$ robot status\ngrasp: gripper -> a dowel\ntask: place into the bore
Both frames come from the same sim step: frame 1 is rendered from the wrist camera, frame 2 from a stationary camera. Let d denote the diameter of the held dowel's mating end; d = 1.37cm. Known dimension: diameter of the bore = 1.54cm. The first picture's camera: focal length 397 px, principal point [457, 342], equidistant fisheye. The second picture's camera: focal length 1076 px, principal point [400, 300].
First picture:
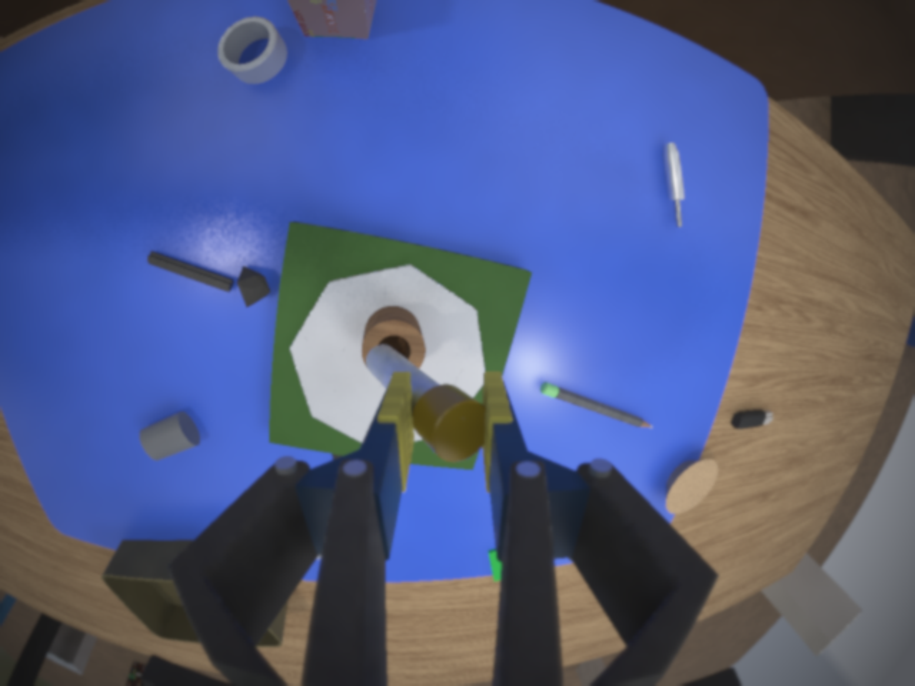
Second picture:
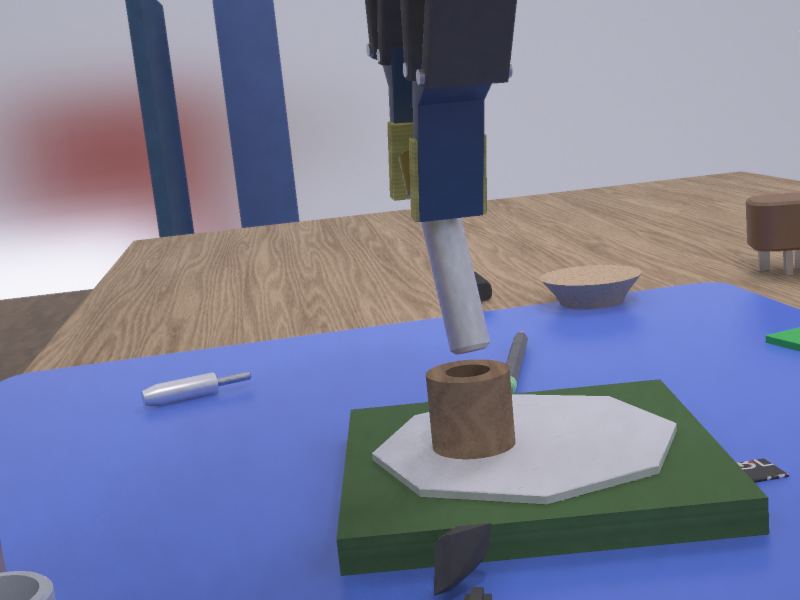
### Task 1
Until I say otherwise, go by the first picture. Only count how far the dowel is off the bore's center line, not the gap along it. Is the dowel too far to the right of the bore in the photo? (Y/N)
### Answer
N

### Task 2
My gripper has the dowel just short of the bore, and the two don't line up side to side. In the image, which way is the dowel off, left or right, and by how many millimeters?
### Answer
Left, 6 mm

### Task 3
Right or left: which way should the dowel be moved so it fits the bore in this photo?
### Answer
right

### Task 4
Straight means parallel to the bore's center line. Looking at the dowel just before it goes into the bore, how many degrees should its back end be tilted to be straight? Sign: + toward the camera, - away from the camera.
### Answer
-4°

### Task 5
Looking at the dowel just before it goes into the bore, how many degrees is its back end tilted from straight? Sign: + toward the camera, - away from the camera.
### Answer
+4°

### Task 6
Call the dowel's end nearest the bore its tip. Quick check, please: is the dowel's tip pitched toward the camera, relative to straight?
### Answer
No

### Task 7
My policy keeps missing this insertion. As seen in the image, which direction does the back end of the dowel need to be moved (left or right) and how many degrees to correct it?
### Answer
Left, 19 degrees

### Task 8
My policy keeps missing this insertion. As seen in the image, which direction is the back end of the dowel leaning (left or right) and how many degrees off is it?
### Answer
Right, 19 degrees
